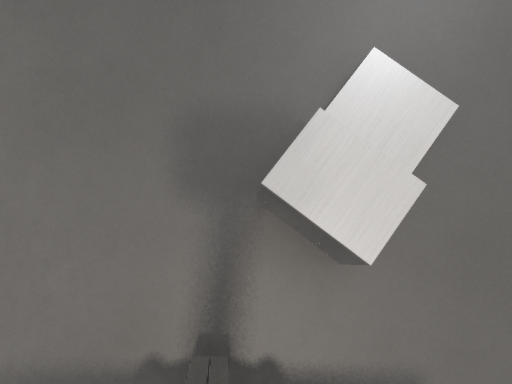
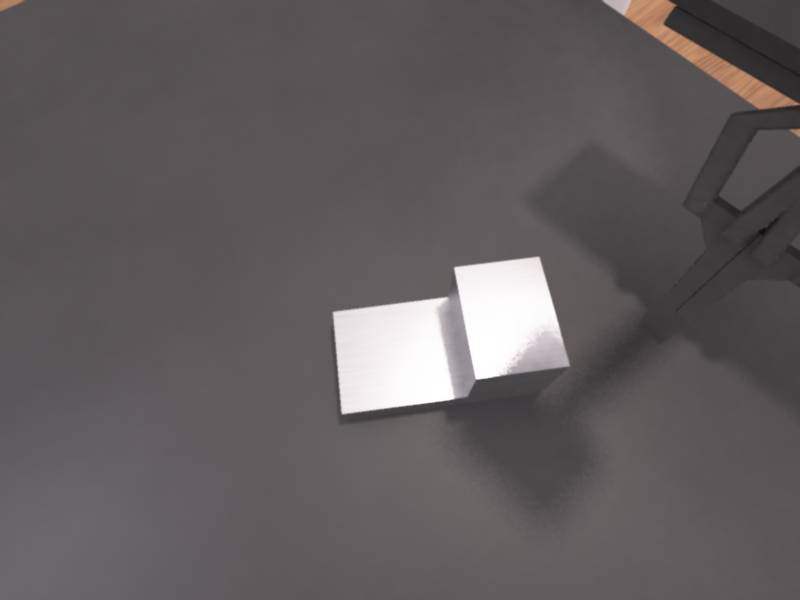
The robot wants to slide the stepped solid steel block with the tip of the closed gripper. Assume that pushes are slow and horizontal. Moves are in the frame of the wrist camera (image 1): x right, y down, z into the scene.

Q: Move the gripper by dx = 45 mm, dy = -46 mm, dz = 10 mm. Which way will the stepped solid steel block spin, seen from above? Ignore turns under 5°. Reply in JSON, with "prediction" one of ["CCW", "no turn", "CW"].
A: {"prediction": "CCW"}

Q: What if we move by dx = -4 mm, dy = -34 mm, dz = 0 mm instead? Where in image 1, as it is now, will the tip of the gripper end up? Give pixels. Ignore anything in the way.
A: [198, 266]

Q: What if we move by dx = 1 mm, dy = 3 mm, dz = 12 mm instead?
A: [217, 364]
